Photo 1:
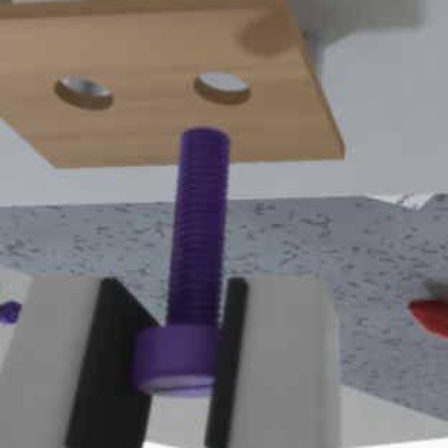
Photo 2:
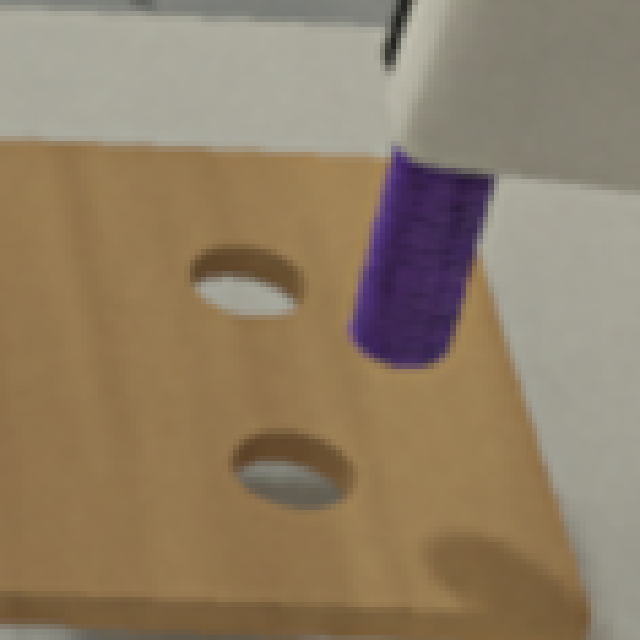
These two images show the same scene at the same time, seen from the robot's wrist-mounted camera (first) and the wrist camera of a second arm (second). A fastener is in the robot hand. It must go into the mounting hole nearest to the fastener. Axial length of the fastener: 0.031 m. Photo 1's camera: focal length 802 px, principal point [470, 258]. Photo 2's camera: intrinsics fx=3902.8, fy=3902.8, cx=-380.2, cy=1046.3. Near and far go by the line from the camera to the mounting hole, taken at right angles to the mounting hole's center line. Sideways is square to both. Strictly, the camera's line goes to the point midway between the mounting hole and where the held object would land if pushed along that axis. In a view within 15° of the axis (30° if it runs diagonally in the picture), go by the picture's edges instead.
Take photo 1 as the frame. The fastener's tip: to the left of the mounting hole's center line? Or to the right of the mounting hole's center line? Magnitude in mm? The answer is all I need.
left, 1 mm
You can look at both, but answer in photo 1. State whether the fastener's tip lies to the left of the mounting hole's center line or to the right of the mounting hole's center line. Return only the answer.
left
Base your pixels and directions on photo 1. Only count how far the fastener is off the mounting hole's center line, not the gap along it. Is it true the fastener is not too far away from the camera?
Yes
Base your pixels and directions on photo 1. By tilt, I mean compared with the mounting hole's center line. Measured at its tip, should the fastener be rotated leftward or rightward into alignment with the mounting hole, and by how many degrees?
Rightward, 4°
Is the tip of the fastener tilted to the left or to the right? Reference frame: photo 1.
The tip is tilted to the left.
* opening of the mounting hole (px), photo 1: [222, 89]
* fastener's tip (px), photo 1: [206, 138]
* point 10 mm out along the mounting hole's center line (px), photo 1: [212, 155]
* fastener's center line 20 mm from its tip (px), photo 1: [195, 293]
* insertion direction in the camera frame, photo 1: [0.00, -0.92, 0.39]
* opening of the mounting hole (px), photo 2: [294, 469]
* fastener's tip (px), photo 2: [399, 337]
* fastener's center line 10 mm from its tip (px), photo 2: [437, 191]
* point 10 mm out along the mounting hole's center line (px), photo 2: [329, 326]
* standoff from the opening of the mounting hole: 10 mm
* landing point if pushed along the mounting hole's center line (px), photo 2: [361, 478]
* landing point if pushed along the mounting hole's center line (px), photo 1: [216, 71]
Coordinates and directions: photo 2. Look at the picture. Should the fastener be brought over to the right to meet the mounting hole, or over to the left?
left
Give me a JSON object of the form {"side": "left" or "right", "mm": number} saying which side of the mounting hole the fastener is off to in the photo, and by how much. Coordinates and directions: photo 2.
{"side": "right", "mm": 4}
